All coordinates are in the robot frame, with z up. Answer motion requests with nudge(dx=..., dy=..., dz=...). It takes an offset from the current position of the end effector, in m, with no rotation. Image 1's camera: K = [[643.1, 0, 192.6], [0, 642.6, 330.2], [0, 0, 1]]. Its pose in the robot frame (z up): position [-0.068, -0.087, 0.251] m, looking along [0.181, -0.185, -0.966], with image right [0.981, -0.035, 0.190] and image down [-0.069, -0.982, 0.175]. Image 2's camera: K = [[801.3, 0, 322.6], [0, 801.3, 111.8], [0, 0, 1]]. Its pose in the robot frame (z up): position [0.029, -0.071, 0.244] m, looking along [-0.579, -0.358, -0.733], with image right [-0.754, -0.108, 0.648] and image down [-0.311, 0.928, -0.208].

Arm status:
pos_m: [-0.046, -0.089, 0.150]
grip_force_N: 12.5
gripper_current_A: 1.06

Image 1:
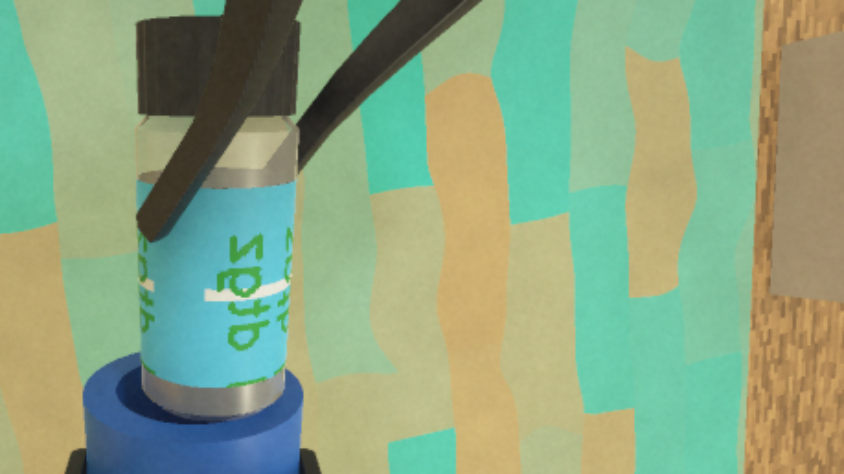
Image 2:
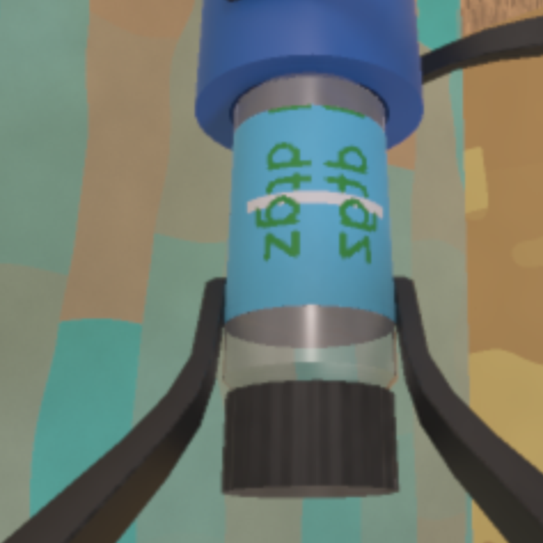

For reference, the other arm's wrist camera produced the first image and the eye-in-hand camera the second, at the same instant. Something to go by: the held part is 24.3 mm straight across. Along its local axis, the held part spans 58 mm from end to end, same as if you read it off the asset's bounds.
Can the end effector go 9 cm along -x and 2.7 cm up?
nudge(dx=-0.090, dy=0.000, dz=0.027)
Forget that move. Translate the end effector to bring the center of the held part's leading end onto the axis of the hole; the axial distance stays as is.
nudge(dx=-0.003, dy=0.001, dz=-0.003)
